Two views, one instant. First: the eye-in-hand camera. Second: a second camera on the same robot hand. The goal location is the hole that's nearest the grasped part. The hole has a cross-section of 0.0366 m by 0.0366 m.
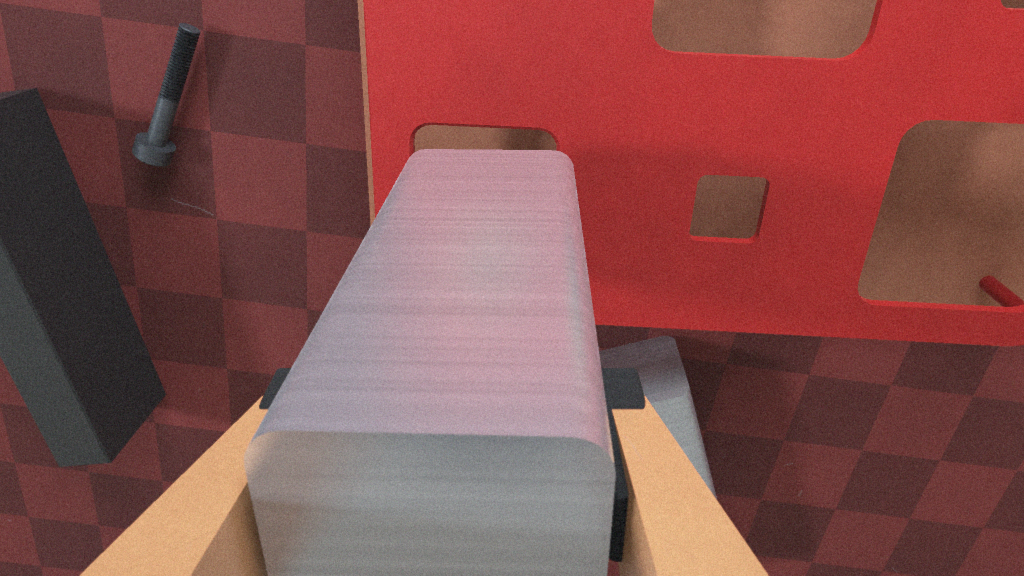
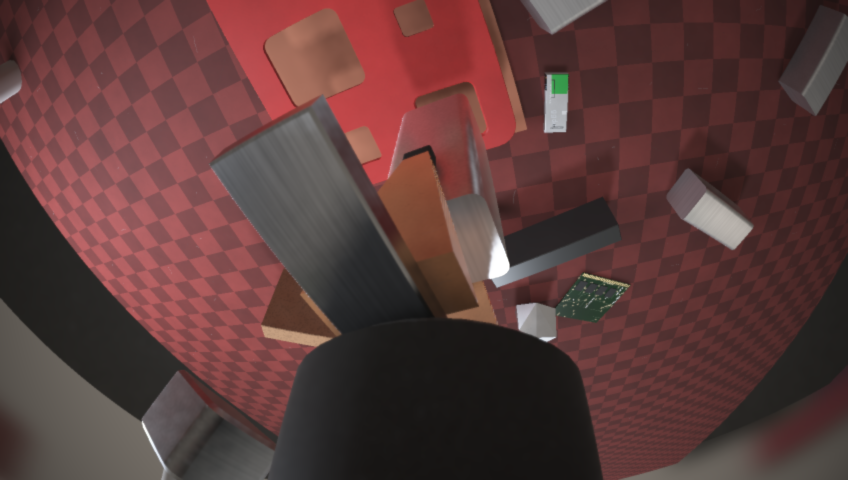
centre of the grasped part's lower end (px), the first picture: (490, 228)
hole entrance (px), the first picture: (483, 197)
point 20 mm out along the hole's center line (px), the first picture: (476, 226)
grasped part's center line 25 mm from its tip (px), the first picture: (482, 278)
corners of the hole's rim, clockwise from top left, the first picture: (412, 124), (558, 131), (549, 264), (415, 257)
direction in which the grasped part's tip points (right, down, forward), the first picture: [0.04, -0.45, 0.89]
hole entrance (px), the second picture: (451, 116)
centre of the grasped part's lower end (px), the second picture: (444, 132)
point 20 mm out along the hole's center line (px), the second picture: (452, 129)
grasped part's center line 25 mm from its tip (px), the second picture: (444, 152)
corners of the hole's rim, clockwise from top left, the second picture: (412, 99), (471, 80), (488, 133), (433, 149)
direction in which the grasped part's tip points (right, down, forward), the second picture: [0.04, -0.65, 0.76]
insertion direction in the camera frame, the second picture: [0.04, -0.65, 0.76]
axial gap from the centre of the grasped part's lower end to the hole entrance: 29.5 mm
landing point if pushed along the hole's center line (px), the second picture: (444, 112)
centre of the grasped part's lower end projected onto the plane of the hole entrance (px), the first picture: (498, 185)
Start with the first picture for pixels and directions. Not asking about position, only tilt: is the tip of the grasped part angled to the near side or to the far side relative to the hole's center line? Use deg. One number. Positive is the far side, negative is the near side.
0
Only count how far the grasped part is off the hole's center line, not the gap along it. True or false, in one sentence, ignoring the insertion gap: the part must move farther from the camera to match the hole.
True, it must move farther from the camera.
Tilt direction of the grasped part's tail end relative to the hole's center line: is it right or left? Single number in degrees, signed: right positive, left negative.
0
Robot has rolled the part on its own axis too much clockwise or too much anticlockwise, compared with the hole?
anticlockwise
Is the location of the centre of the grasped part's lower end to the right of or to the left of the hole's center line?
right
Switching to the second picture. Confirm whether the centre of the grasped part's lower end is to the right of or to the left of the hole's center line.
left
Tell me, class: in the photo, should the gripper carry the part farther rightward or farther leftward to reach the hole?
It should carry it farther rightward.
